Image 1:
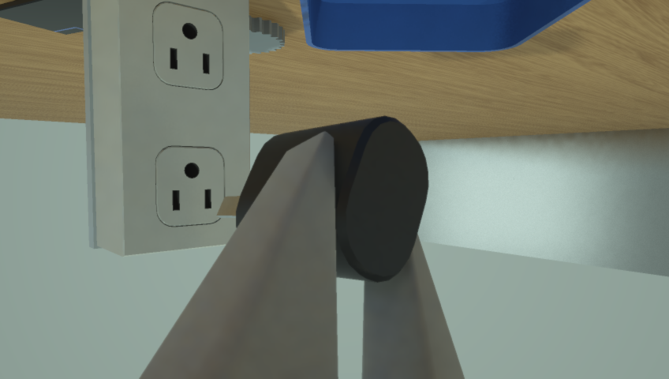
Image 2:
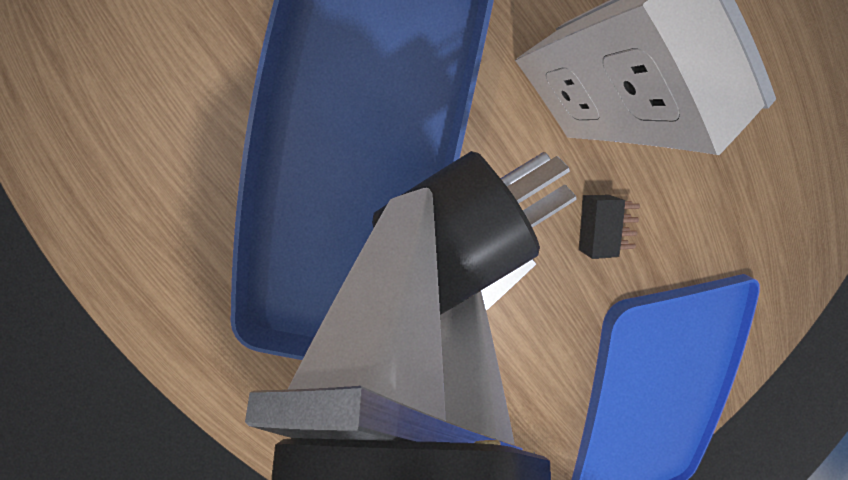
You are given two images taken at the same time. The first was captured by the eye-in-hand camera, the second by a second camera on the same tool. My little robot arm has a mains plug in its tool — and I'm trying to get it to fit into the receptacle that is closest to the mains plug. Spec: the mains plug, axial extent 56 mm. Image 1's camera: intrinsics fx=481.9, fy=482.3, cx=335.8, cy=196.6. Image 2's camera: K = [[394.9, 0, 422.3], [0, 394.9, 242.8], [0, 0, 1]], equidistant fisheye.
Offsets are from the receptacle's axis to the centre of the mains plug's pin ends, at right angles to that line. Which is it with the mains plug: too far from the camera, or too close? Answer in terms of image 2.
Too close to the camera, 2.3 mm.
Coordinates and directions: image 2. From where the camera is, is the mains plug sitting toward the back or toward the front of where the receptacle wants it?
front
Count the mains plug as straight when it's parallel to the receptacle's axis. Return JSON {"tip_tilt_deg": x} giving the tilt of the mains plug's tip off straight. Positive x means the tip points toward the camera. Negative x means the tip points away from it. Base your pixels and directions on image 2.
{"tip_tilt_deg": 1.7}
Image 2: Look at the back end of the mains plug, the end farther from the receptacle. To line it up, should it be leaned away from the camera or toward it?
Toward it
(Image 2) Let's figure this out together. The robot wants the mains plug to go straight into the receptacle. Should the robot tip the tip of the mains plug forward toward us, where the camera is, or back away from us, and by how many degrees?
Back away from us, 1.7 degrees.
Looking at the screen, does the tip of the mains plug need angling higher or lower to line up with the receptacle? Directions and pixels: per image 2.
Higher
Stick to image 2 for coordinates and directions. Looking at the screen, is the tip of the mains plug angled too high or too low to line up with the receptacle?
Too low
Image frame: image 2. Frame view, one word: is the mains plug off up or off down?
down
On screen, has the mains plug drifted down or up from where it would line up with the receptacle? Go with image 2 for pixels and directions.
Down
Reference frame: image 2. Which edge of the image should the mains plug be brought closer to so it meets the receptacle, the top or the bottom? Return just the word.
top
